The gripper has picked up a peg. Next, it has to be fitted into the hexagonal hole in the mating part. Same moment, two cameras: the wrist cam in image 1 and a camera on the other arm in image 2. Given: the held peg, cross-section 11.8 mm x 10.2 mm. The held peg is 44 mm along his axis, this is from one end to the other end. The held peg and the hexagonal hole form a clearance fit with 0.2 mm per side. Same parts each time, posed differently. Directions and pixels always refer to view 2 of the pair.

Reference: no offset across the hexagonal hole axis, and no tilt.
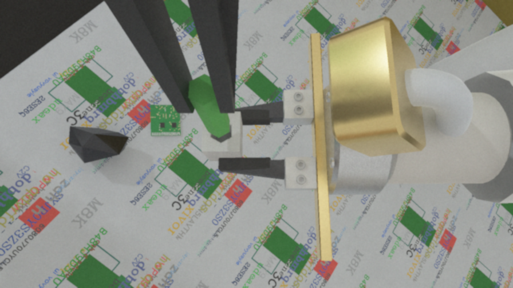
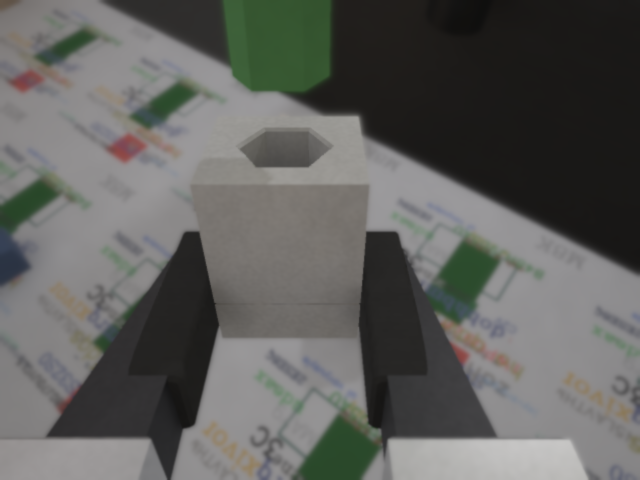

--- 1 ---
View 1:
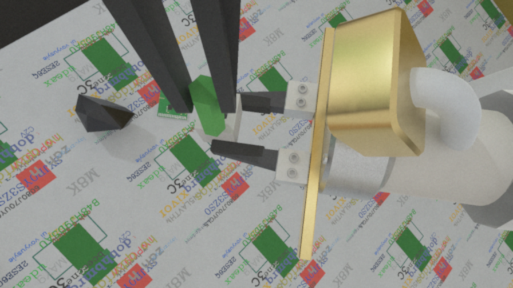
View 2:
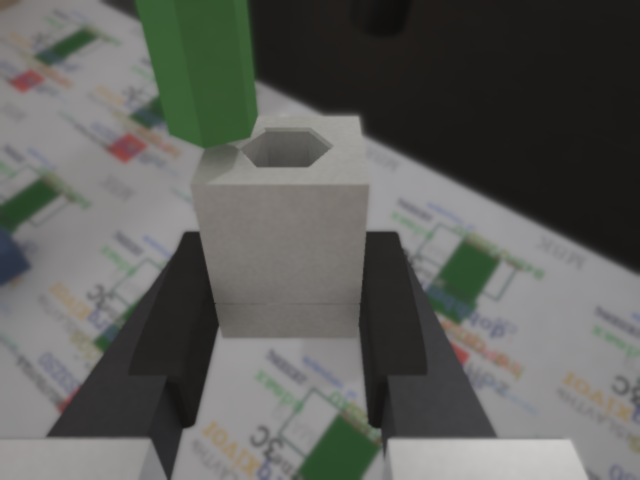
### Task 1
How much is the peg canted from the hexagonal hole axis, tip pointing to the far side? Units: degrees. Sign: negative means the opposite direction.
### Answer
3.8
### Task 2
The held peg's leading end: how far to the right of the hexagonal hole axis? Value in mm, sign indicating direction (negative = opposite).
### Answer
-8.7

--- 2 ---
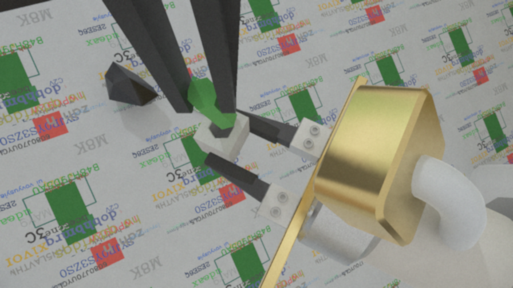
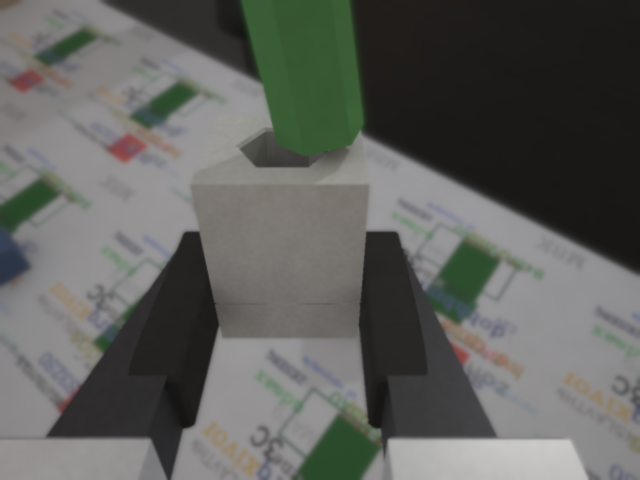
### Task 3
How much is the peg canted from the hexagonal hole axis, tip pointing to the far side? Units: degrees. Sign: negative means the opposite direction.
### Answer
-1.4
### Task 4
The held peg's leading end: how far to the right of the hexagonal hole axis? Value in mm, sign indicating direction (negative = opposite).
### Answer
4.8

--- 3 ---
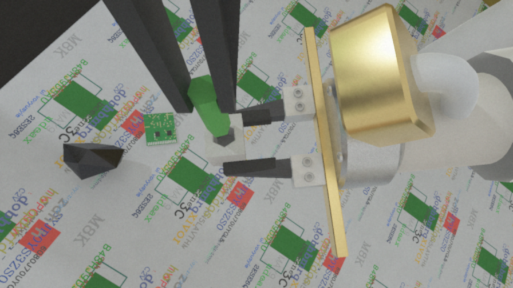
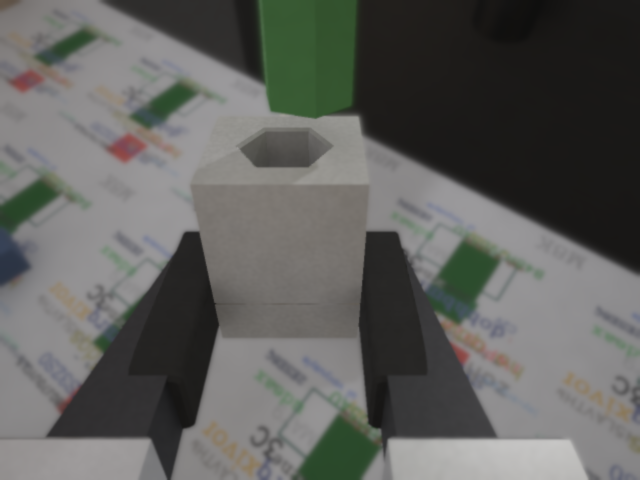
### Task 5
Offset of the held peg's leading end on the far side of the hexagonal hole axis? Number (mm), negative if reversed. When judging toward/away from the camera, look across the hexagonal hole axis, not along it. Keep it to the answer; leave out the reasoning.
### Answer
1.3
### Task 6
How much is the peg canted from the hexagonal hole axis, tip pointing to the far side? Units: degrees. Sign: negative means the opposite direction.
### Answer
0.0
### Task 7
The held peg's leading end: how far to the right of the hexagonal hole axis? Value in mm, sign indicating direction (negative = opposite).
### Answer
3.2
